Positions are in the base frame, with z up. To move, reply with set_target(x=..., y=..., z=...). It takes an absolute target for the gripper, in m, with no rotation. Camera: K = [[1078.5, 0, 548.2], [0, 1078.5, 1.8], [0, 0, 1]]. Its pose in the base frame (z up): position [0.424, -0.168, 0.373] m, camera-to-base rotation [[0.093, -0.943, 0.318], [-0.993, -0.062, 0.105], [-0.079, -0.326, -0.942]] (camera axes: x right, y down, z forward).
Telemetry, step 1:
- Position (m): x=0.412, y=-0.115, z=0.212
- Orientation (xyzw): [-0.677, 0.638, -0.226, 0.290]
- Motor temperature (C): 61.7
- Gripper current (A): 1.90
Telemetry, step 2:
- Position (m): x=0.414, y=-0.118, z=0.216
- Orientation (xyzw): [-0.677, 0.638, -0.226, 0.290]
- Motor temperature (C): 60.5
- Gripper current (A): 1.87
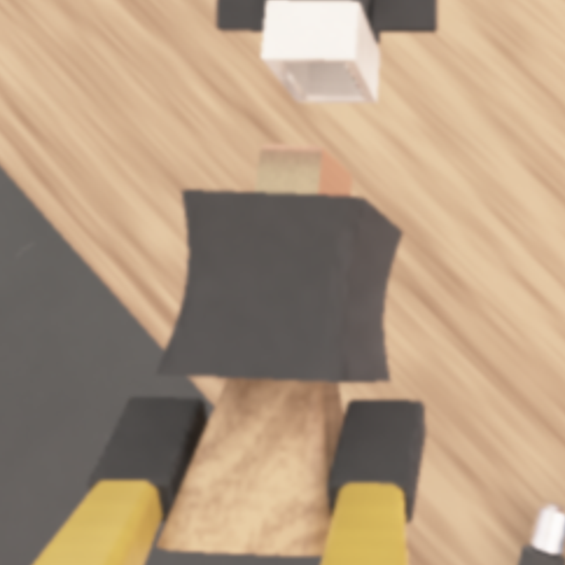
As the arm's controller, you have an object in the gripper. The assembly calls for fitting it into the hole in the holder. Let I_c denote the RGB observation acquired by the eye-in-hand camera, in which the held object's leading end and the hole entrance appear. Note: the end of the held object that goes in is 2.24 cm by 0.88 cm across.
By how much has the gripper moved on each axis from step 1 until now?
x=0.002, y=-0.003, z=0.004
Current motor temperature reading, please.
60.5 C
